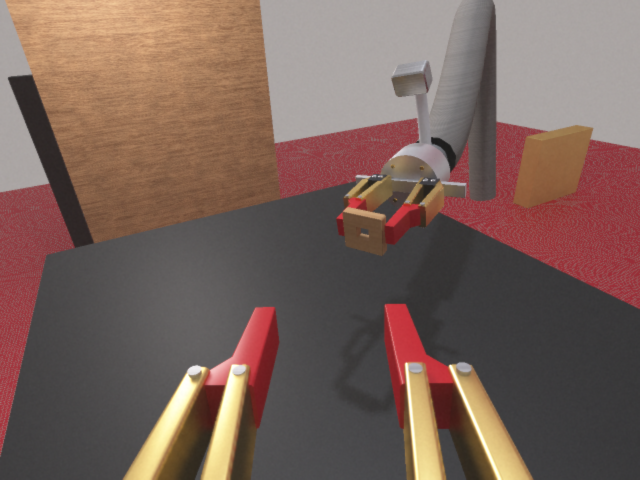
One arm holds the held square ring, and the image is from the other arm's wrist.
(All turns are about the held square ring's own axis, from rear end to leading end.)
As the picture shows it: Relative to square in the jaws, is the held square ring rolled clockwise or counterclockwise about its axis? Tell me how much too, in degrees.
clockwise, 4°
